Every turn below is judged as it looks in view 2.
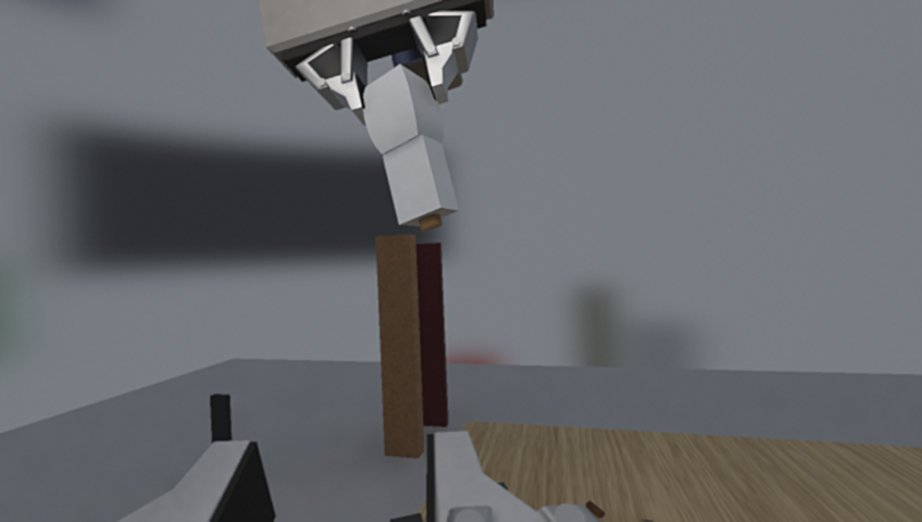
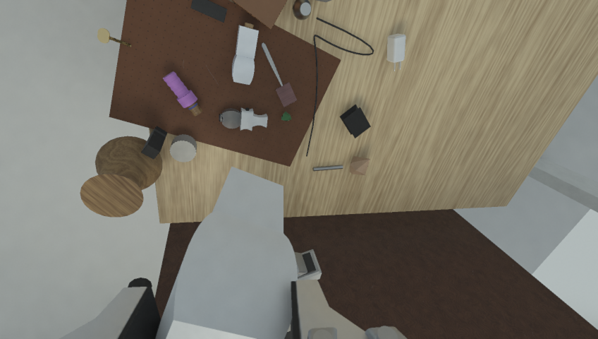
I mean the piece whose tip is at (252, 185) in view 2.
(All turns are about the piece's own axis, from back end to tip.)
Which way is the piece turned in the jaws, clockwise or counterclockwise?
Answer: clockwise
